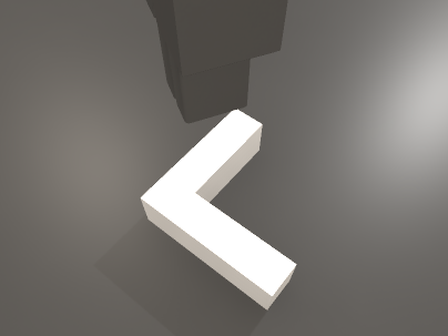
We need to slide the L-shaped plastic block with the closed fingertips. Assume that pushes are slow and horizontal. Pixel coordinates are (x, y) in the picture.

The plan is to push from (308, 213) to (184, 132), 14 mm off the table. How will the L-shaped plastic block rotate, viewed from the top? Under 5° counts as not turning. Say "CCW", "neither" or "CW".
CCW
